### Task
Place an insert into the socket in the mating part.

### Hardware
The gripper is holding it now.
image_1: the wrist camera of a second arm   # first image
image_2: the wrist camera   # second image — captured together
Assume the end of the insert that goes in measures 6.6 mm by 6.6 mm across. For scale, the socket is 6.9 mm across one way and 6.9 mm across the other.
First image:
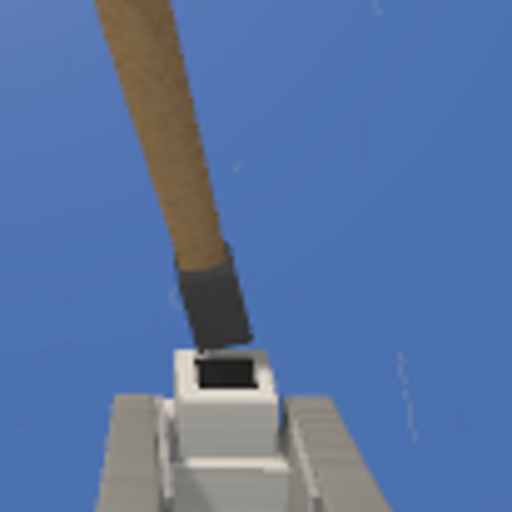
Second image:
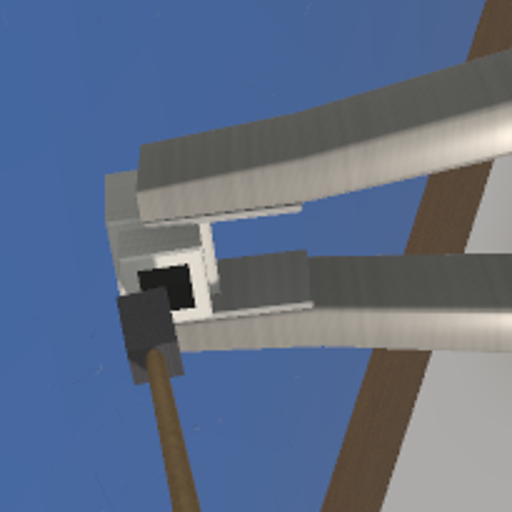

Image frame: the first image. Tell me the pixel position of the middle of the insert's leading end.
[222, 332]
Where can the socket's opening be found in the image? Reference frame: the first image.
[225, 372]
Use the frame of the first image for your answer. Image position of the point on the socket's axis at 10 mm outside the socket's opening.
[229, 297]
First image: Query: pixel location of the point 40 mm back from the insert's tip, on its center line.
[139, 25]
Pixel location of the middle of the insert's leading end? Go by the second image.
[144, 307]
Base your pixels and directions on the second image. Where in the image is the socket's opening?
[166, 289]
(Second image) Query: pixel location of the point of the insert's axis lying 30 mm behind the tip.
[181, 486]
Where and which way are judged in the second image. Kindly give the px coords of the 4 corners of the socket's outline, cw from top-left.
[136, 271], [188, 263], [195, 307], [145, 315]
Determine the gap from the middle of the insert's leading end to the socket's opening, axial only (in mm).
4 mm
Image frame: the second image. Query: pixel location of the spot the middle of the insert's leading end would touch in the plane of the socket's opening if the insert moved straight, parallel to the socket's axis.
[143, 294]
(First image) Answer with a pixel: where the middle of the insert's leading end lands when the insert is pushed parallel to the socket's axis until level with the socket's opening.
[221, 358]
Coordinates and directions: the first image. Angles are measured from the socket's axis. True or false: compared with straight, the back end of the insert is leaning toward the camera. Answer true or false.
true
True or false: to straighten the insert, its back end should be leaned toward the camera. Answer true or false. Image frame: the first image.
false
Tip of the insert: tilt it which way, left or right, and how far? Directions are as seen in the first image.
15° to the left
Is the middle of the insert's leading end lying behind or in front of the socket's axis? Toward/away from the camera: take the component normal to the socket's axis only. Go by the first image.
Behind
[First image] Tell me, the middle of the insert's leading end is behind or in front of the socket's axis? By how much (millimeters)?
Behind, 3 mm
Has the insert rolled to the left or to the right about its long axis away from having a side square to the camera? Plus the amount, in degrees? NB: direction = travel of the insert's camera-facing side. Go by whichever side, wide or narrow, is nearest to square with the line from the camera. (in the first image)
Unclear from this view: probably between 12 deg left and 27 deg right. I'd look again from closer, or from another side.
